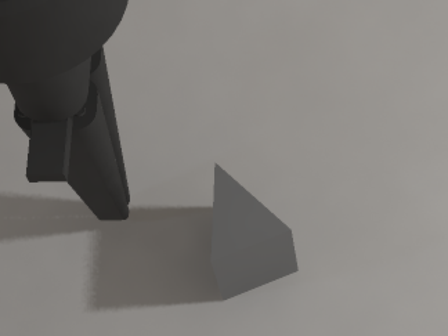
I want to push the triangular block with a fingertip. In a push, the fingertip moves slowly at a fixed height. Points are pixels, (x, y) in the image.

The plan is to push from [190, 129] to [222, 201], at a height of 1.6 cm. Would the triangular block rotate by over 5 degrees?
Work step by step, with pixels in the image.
In the image, it goes mostly down.
The center of mass is at [244, 238]. Projected to the push's height, it's at [245, 244].
The push's line passes through the center of mass.
Pushing down, through the center of mass, slides it with almost no turn.
Answer: No
